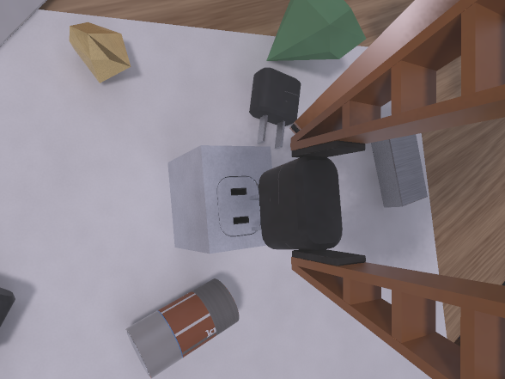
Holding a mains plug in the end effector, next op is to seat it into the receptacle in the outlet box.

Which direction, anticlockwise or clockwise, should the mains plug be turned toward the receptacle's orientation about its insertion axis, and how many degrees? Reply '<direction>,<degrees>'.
anticlockwise,3.3
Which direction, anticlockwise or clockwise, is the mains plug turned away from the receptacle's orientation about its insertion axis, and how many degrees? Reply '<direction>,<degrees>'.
clockwise,3.3
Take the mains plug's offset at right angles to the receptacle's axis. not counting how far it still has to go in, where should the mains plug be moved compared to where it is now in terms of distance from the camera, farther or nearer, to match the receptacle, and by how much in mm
nearer, 1 mm
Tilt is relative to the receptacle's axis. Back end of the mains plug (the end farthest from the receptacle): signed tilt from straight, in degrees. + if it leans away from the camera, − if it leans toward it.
-2.7°
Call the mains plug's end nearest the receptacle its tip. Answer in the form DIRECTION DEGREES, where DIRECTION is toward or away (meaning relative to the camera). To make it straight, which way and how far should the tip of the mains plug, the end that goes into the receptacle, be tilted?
toward 2.7
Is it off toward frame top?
No
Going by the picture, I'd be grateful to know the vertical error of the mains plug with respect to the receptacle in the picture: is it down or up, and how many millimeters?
Down, 4 mm
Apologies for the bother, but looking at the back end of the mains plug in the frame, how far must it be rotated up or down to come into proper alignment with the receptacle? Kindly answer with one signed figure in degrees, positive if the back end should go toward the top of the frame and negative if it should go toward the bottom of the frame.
-3.6°
